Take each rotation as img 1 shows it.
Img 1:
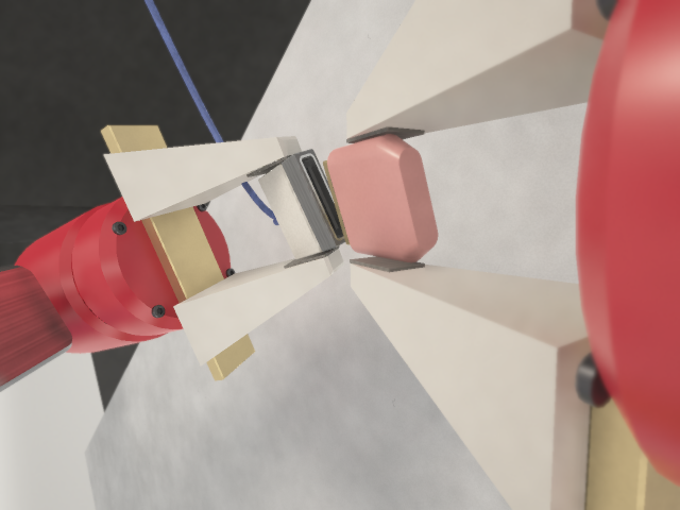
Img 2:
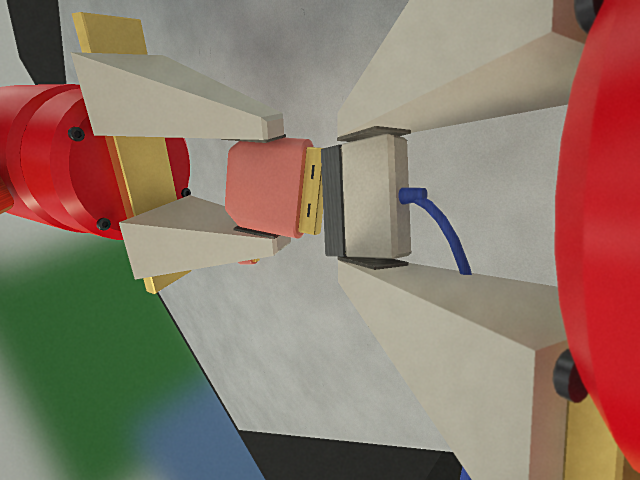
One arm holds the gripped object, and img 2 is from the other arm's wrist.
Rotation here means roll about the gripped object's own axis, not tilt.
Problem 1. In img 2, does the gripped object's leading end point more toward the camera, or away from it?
Toward
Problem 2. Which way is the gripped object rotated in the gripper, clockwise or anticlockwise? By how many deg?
Anticlockwise, 17°
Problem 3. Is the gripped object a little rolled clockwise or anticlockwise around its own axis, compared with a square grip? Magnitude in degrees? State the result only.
Anticlockwise, 17°
